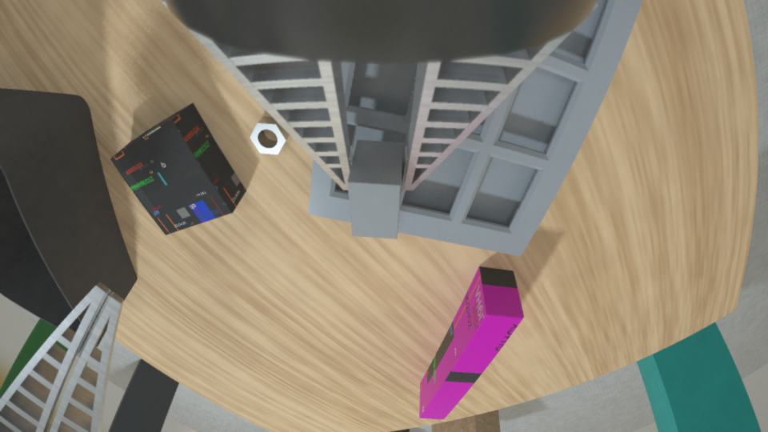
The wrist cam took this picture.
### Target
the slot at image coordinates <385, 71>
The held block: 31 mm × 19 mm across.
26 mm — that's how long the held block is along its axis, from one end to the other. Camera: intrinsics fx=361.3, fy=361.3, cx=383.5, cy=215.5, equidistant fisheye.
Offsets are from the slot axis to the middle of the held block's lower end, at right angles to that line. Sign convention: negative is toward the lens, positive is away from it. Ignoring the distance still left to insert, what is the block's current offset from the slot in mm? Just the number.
42.5
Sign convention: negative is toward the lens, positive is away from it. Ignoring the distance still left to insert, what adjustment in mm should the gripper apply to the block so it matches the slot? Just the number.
-42.5
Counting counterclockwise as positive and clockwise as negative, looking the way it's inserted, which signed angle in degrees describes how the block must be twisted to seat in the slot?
-10°
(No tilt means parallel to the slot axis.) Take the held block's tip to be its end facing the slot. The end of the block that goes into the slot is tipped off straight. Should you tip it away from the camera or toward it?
away
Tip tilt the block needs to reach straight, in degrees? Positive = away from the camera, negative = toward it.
+10°
